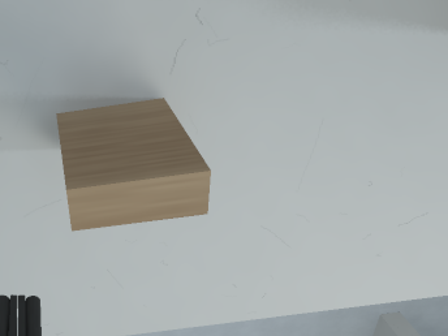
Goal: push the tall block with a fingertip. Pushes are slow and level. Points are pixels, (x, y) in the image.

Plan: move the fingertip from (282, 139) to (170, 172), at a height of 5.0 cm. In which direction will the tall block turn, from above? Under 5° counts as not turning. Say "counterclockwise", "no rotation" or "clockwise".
clockwise
